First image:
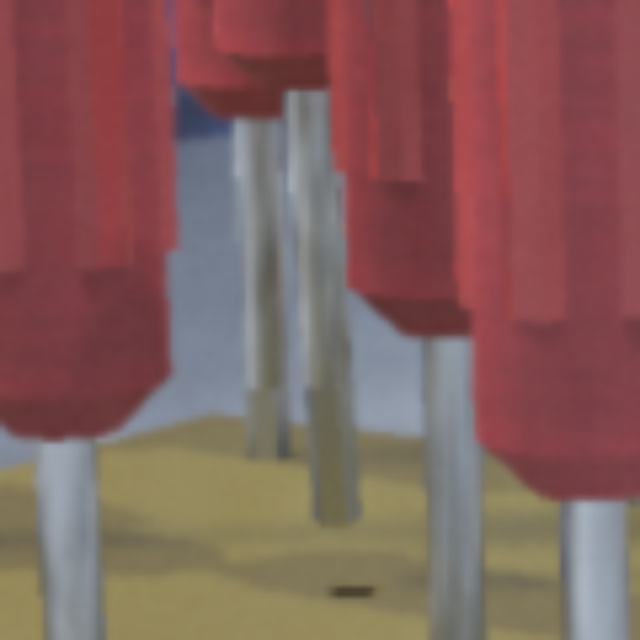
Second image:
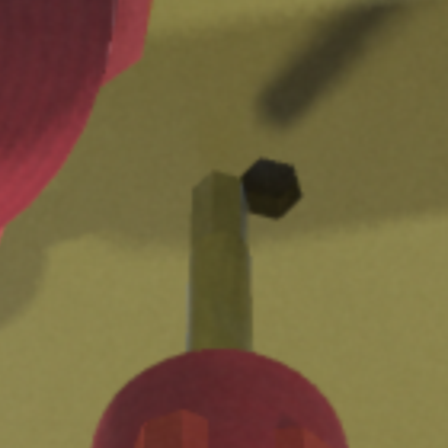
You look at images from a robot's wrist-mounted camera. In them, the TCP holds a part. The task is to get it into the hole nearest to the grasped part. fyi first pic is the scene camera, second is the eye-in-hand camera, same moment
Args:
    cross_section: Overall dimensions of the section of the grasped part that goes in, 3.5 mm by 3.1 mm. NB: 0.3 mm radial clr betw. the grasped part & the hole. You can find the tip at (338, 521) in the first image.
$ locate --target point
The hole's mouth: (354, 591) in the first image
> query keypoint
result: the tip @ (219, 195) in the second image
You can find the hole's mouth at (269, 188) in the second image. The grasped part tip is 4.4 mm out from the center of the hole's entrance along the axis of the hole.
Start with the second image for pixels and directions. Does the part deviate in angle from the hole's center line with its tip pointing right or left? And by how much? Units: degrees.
Left, 1°

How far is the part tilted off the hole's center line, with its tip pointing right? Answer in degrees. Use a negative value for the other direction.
-1

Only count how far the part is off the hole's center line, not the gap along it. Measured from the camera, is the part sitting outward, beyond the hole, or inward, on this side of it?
Inward

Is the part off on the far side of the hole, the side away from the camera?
No

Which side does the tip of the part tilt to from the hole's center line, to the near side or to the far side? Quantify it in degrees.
Near side, 3°

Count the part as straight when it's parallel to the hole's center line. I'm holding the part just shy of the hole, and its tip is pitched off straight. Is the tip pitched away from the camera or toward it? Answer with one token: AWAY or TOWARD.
TOWARD
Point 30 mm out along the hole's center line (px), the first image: (339, 164)
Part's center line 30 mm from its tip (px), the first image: (308, 98)
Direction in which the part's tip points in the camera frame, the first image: [0.06, 0.95, 0.31]
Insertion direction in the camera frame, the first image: [0.03, 0.96, 0.27]
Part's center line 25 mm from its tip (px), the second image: (219, 379)
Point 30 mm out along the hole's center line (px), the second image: (271, 379)
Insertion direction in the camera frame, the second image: [0.02, -0.25, 0.97]
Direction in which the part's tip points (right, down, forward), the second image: [0.00, -0.31, 0.95]
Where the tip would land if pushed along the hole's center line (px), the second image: (221, 172)
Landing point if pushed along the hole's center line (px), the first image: (340, 582)
